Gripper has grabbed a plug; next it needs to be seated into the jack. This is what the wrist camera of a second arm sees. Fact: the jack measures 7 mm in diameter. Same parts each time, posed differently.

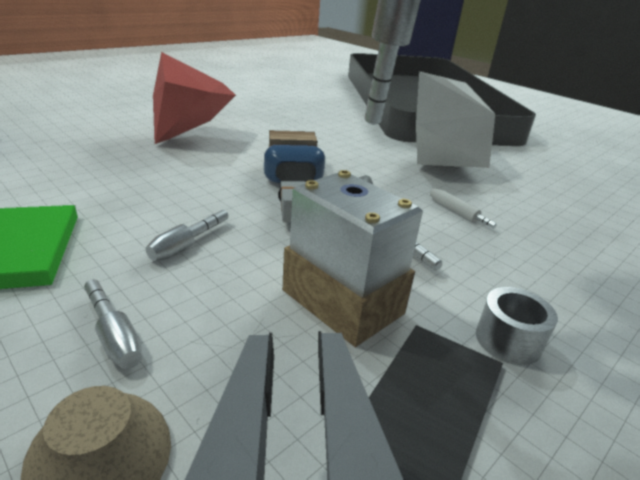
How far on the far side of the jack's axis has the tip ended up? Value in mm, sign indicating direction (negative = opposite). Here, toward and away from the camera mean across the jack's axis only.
-1.3

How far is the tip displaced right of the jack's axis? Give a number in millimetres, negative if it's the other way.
3.3

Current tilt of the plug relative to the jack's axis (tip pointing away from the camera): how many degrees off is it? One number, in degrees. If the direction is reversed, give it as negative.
9
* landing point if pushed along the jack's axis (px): [362, 192]

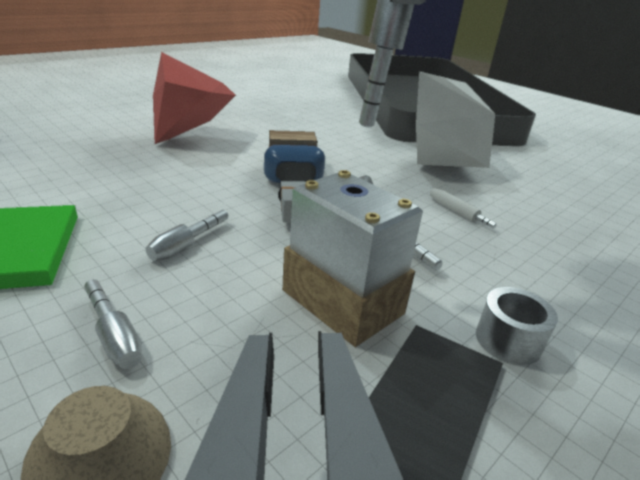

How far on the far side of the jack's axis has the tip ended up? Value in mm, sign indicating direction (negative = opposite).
8.2

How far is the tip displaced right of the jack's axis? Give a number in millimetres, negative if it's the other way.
1.2

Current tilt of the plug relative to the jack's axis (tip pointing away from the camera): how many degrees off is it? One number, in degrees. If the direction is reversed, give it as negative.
-3
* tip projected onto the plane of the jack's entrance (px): [358, 182]

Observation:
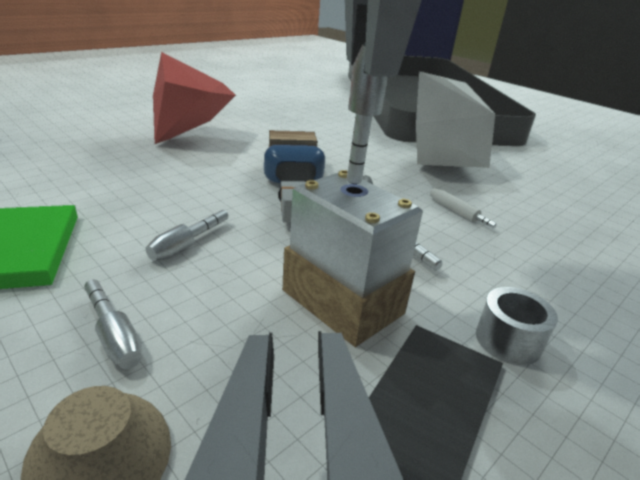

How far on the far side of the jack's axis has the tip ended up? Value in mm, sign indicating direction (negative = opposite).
1.6

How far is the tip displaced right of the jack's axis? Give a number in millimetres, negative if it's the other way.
-0.6

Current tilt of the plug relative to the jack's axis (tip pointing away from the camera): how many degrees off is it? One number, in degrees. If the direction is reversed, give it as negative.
2
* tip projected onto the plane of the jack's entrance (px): [353, 188]

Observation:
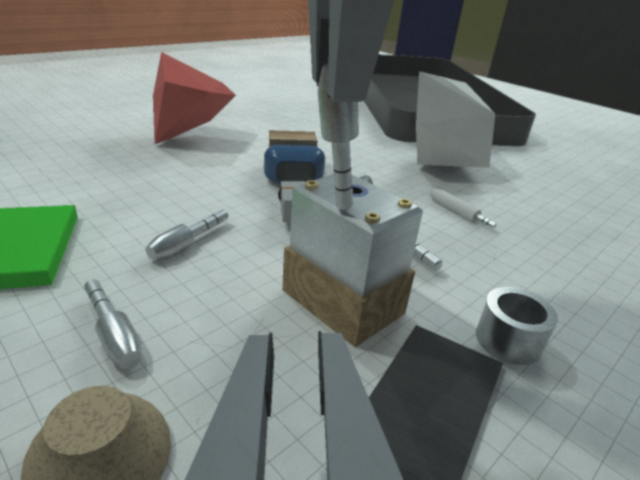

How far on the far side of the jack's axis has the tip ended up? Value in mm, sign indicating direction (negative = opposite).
-17.2

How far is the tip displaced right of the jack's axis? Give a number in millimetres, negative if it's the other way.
-3.0

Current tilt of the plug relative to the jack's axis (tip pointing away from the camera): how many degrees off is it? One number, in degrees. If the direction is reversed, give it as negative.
8
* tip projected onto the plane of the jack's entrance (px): [344, 209]

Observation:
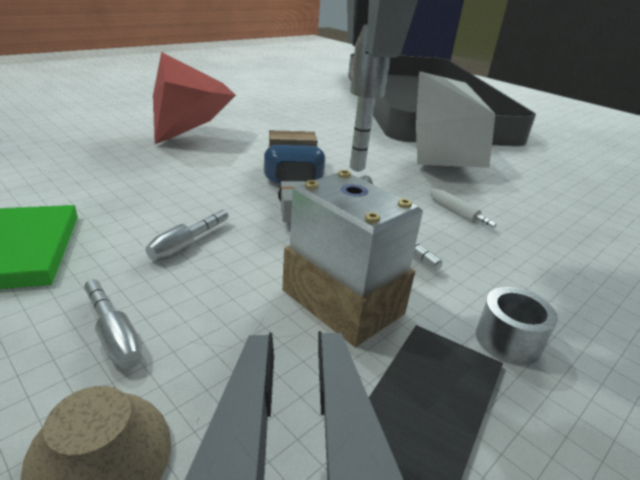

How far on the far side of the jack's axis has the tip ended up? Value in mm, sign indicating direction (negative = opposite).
0.0

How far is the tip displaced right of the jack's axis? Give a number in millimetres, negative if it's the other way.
0.0

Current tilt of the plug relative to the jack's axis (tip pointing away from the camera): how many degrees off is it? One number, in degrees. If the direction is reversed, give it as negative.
0
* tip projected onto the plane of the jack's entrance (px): [354, 190]

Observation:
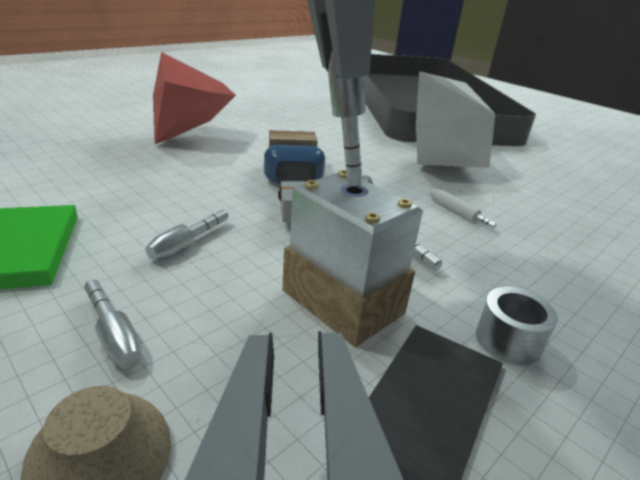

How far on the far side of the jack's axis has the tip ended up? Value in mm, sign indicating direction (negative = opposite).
2.2

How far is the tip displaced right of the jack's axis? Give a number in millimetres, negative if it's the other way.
0.1
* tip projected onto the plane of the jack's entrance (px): [354, 188]

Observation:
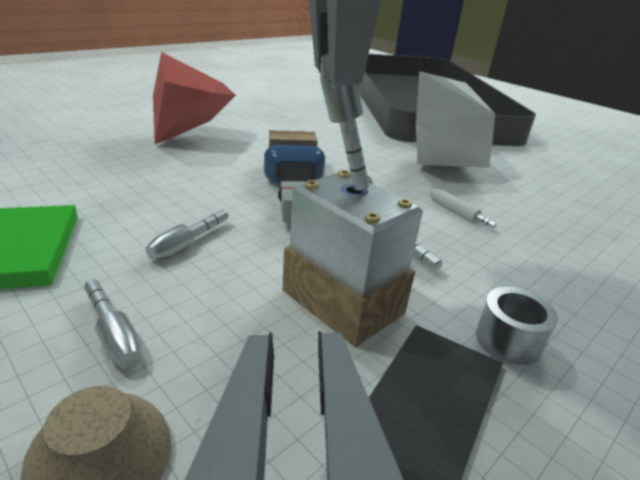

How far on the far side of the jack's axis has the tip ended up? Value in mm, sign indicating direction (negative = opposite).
-1.7

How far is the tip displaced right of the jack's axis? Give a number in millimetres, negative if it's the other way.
3.1
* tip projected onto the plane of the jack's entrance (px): [361, 193]

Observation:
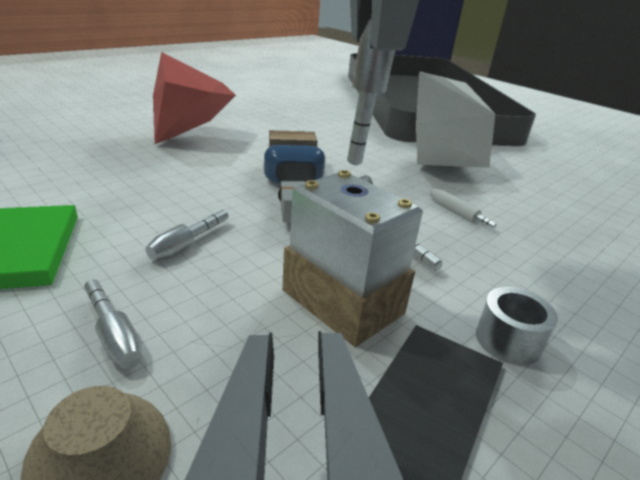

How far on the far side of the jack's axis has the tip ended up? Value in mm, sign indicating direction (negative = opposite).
1.9

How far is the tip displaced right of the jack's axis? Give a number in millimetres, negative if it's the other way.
-1.5

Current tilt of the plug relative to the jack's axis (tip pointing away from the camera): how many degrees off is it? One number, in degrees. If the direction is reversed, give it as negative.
2
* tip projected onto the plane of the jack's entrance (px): [351, 188]
